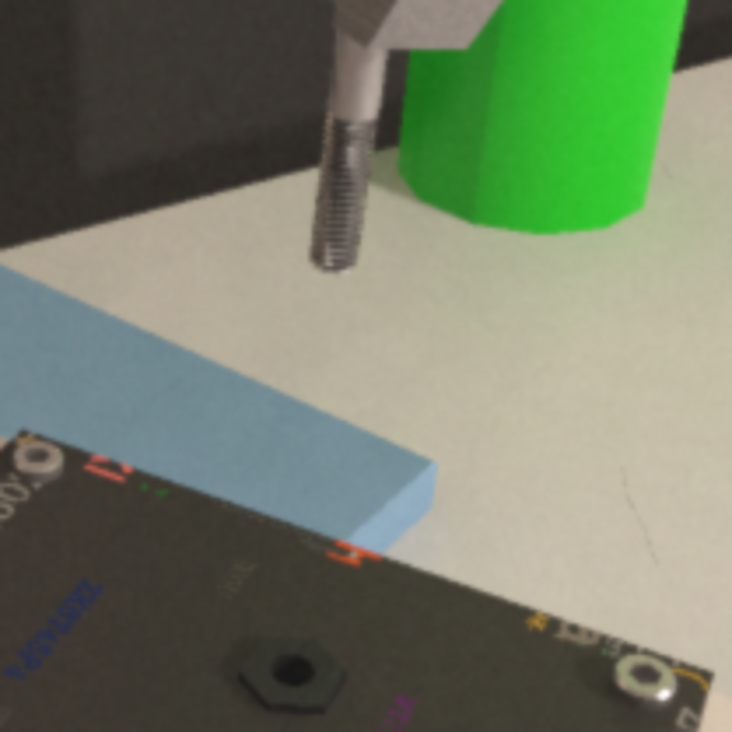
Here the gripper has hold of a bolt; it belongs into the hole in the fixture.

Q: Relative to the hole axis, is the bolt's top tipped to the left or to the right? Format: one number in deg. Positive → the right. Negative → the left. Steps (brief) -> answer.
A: Leading end at (333, 262)
10 mm back along its center line: (347, 153)
If it were straight, that would be at (342, 151)
The difference has a component of 4.7 px to the right
At about 13.02 px/mm, that's 4.7 / 13.02 = 0.4 mm
Its top leans asin(0.4 / 10) = 2° that way, so its leading end points to the left
=> 2

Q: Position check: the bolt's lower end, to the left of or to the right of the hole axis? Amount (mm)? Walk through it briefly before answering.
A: Leading end at (333, 262), hole at (292, 670)
Gap along the axis ≈ 44.9 mm
Pushed straight in, it lands at (297, 668)
Its miss has a component of 5.0 px to the right
Scale that way ≈ 10.62 px/mm
Offset = 5.0 / 10.62 = 0.5 mm
=> right, 0.5 mm

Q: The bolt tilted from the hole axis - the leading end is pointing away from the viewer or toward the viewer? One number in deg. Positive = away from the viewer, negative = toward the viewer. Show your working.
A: Leading end at (333, 262)
10 mm back along its center line: (347, 153)
If it were straight, that would be at (342, 151)
The difference has a component of 1.6 px toward the viewer
At about 5.69 px/mm, that's 1.6 / 5.69 = 0.3 mm
Its top leans asin(0.3 / 10) = 2° that way, so its leading end points away from the viewer
=> 2
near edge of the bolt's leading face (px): (331, 275)
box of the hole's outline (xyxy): [270, 654, 314, 686]
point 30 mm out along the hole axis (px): (314, 413)
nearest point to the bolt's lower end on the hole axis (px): (327, 263)
